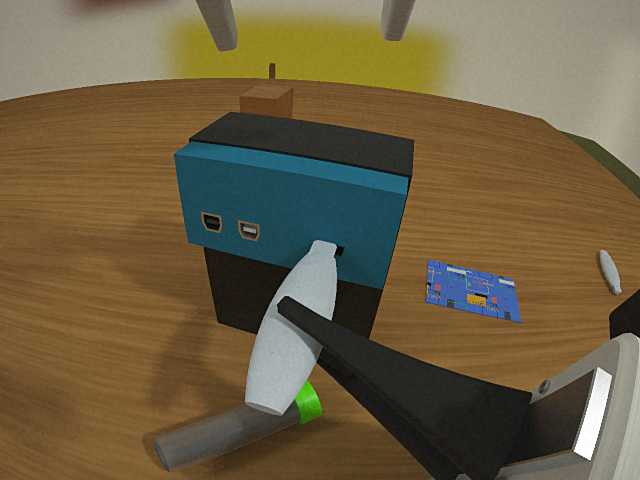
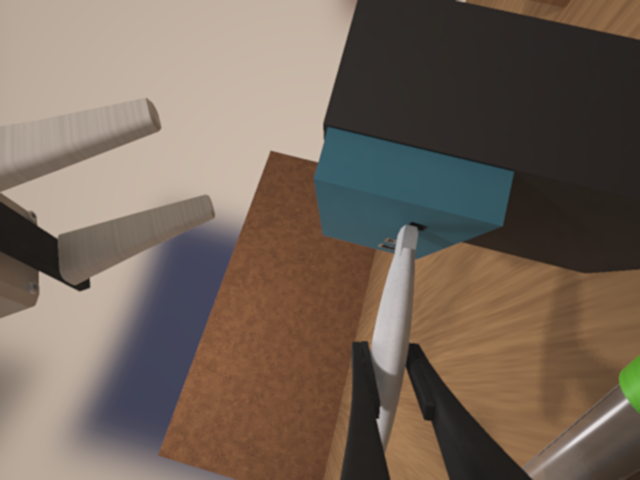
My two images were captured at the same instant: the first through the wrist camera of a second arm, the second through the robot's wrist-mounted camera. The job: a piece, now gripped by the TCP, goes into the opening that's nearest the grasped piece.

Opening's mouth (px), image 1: (331, 249)
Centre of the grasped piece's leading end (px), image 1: (326, 245)
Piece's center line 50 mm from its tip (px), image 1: (289, 340)
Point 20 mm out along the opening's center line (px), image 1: (320, 280)
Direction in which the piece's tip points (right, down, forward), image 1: [0.26, -0.63, 0.73]
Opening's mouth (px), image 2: (417, 226)
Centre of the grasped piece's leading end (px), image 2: (409, 227)
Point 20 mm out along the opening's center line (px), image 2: (402, 286)
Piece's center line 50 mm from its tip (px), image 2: (383, 381)
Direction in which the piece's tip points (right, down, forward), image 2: [0.19, -0.97, 0.13]
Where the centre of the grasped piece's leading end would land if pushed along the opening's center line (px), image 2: (409, 226)
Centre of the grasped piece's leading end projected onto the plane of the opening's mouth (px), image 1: (326, 244)
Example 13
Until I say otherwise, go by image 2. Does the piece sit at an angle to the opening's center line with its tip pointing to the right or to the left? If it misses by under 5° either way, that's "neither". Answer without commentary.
neither
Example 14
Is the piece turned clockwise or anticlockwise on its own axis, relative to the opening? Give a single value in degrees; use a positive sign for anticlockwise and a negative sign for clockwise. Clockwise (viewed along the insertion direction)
-1
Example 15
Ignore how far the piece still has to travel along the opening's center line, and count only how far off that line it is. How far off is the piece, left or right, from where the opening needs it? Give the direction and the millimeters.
2 mm left
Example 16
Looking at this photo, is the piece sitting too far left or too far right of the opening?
It's sitting too far left.
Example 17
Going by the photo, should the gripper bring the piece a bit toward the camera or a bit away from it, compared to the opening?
A bit toward the camera, 2 mm.
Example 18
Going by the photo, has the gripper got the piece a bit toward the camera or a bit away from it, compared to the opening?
A bit away from the camera, 2 mm.
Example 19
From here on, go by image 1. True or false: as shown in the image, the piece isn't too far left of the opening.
False
